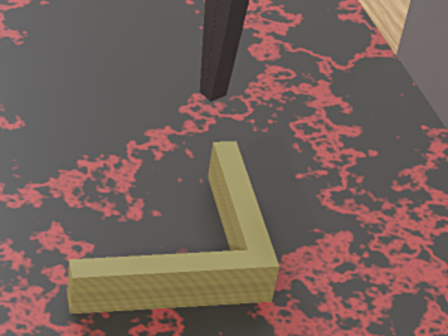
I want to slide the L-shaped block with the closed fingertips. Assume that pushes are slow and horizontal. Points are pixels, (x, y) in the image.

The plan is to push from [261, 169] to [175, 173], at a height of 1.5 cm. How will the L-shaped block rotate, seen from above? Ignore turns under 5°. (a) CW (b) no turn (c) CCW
c
